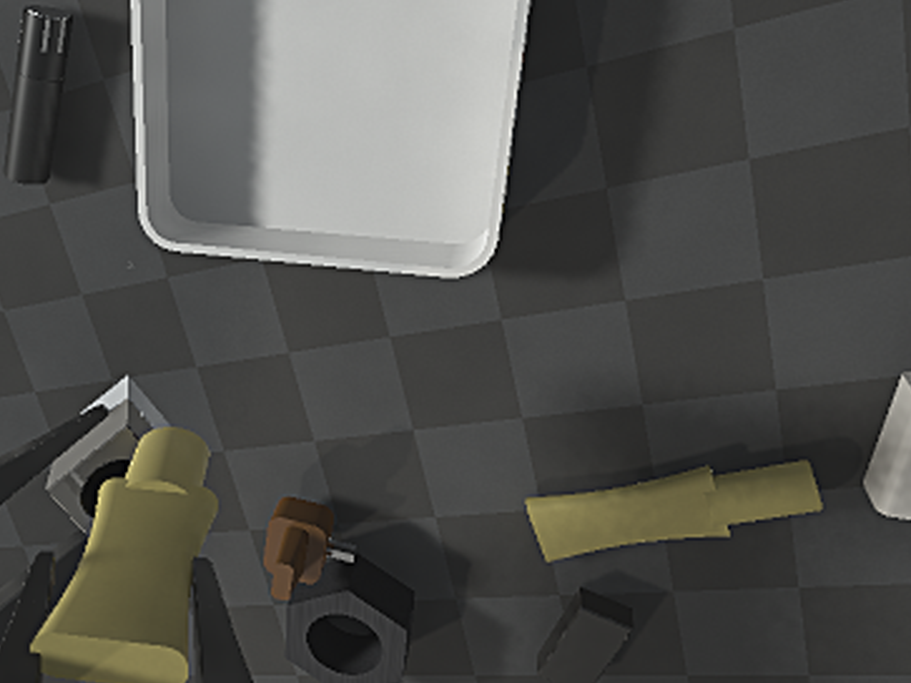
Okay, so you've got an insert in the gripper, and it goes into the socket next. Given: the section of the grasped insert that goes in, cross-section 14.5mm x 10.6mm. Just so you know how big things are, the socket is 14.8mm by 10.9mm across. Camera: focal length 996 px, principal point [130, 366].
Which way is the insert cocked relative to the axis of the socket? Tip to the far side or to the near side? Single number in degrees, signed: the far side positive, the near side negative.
-7

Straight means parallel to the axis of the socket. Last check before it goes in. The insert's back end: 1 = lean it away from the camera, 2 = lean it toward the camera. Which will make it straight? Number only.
2

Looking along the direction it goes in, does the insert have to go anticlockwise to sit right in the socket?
Yes

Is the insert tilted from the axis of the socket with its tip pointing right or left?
right

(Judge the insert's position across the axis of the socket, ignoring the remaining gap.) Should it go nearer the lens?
No

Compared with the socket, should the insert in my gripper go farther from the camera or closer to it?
It should go farther from the camera.

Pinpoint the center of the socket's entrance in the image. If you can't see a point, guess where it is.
[114, 489]

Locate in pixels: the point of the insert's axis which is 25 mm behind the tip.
[156, 506]

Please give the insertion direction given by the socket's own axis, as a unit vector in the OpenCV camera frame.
[0.00, -0.20, 0.98]

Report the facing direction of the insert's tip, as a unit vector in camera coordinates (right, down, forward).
[0.16, -0.32, 0.93]

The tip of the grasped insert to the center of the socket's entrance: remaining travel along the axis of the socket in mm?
2.6 mm

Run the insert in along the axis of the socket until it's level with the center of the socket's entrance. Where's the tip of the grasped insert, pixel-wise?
[173, 446]

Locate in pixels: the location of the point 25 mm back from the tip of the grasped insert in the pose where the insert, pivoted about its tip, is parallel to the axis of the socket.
[179, 490]

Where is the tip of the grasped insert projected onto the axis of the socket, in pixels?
[113, 494]
